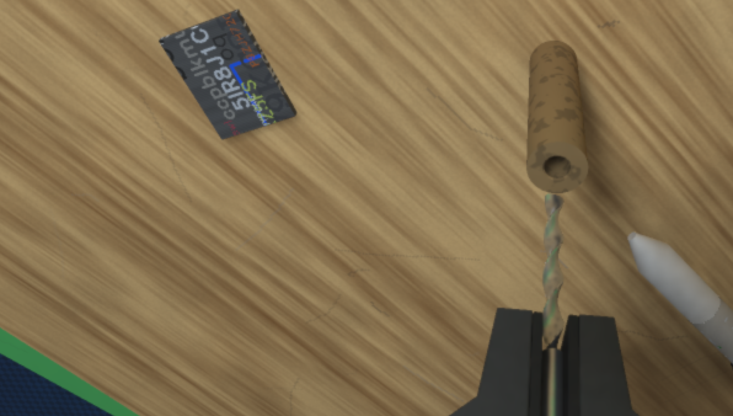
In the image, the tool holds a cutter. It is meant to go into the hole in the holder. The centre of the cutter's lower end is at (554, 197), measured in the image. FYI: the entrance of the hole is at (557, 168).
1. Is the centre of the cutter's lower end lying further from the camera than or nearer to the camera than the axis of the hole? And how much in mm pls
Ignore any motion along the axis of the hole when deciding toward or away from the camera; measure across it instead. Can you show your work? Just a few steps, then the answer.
Leading end at (554, 197), hole at (557, 168)
Gap along the axis ≈ 2.9 mm
Pushed straight in, it lands at (554, 189)
Its miss has a component of 21.4 px further from the camera
Scale that way ≈ 4.12 px/mm
Offset = 21.4 / 4.12 = 5.2 mm
Answer: further, 5.2 mm

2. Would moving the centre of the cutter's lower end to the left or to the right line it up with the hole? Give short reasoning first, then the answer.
Leading end at (554, 197), hole at (557, 168)
Gap along the axis ≈ 2.9 mm
Pushed straight in, it lands at (554, 189)
Its miss has a component of 3.8 px to the left
Scale that way ≈ 4.98 px/mm
Offset = 3.8 / 4.98 = 0.8 mm
Answer: right

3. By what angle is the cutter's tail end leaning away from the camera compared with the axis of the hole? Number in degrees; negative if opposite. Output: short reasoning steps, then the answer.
Leading end at (554, 197)
30 mm back along its center line: (552, 321)
If it were straight, that would be at (557, 302)
The difference has a component of 21.0 px further from the camera
At about 4.39 px/mm, that's 21.0 / 4.39 = 4.8 mm
Its tail end leans asin(4.8 / 30) = 9° that way, so its leading end points nearer to the camera
Answer: 9

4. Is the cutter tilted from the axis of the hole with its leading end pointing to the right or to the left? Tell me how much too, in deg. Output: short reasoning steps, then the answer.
Leading end at (554, 197)
30 mm back along its center line: (552, 321)
If it were straight, that would be at (557, 302)
The difference has a component of 5.6 px to the left
At about 5.99 px/mm, that's 5.6 / 5.99 = 0.9 mm
Its tail end leans asin(0.9 / 30) = 2° that way, so its leading end points to the right
Answer: right, 2°

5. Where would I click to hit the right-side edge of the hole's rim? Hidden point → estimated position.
(570, 167)

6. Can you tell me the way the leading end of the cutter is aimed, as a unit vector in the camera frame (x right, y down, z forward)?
[0.09, -0.66, 0.74]

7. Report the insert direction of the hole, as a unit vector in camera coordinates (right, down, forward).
[0.07, -0.53, 0.84]

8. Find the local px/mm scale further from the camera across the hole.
4.2

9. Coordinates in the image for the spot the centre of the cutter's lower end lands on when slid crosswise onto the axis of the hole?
(557, 176)

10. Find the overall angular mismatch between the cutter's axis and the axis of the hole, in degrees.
9°

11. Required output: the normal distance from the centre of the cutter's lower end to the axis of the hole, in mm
5.2 mm
